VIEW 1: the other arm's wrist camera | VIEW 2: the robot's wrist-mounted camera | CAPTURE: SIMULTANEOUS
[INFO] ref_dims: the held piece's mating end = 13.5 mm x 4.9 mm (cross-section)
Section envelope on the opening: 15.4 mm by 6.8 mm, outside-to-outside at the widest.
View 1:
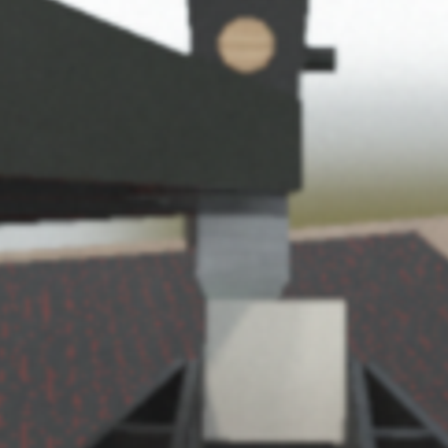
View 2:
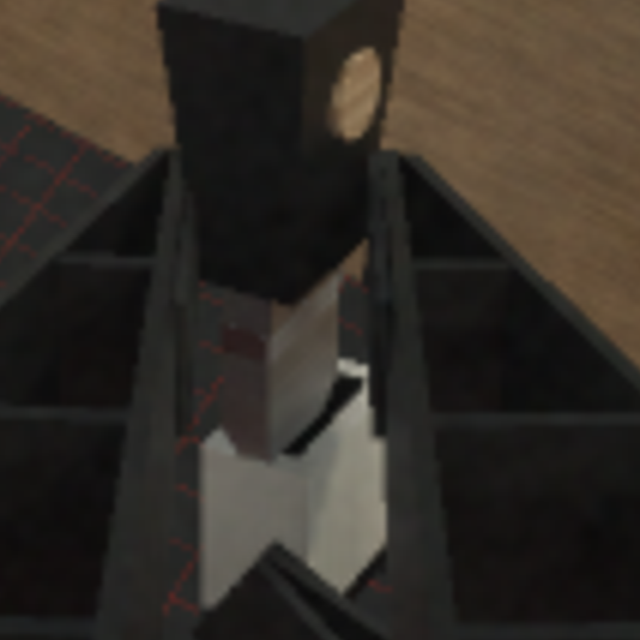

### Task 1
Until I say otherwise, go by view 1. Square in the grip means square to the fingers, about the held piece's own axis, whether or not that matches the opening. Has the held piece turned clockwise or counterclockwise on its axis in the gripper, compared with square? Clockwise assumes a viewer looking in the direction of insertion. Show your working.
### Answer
Across its leading end, its midline runs from [209, 301] to [275, 302]
Square in the fingers, that would run from [212, 299] to [272, 304]
So it's rolled about 28° clockwise
Answer: clockwise
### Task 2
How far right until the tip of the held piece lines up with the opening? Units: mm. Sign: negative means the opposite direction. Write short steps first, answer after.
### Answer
Leading end at [242, 302], opening at [276, 305]
Gap along the axis ≈ 0.4 mm
Pushed straight in, it lands at [242, 304]
Its miss has a component of 33.9 px left
Scale that way ≈ 6.7 px/mm
Offset = 33.9 / 6.7 = 5.1 mm
Answer: 5.1
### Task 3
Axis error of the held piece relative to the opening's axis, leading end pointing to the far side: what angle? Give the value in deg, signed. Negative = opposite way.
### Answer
0
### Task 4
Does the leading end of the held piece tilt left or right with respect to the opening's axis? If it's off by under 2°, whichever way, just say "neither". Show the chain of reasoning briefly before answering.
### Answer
Leading end at [242, 302]
30 mm back along its center line: [247, 107]
If it were straight, that would be at [247, 107]
The difference has a component of 0.0 px left
At about 6.48 px/mm, that's 0.0 / 6.48 = 0.0 mm
Its tail end leans asin(0.0 / 30) = 0° that way
Answer: neither
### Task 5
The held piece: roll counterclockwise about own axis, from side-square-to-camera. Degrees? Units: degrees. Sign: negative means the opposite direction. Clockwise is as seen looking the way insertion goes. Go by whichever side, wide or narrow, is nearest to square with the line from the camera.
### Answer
-2
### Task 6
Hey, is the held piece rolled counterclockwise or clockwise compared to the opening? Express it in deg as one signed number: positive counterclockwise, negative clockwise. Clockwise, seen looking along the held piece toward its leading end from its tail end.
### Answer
-1
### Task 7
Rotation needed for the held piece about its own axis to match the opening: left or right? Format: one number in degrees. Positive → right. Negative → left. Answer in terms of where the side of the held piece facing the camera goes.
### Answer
1
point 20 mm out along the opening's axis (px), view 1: [278, 174]
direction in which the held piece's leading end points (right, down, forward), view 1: [-0.03, 0.96, -0.28]
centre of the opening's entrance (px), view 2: [303, 409]
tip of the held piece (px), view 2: [279, 432]
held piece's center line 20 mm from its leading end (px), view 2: [282, 254]
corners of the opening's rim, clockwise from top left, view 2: [308, 363], [369, 380], [298, 459], [234, 439]
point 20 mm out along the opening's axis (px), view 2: [307, 233]
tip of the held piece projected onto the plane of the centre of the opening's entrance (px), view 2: [279, 435]
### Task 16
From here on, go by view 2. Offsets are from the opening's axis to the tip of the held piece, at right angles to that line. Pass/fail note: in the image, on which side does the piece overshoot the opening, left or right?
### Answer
Left
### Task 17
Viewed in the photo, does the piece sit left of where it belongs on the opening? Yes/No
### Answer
Yes
